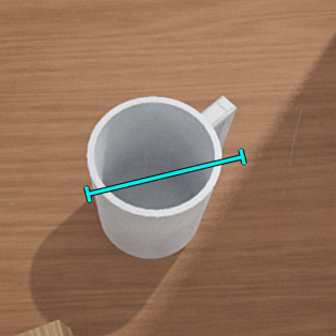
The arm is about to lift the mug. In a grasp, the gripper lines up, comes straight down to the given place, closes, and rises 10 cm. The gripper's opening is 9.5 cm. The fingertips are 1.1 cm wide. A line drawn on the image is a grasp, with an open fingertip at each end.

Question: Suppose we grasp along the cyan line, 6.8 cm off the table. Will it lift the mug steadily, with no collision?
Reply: Yes.
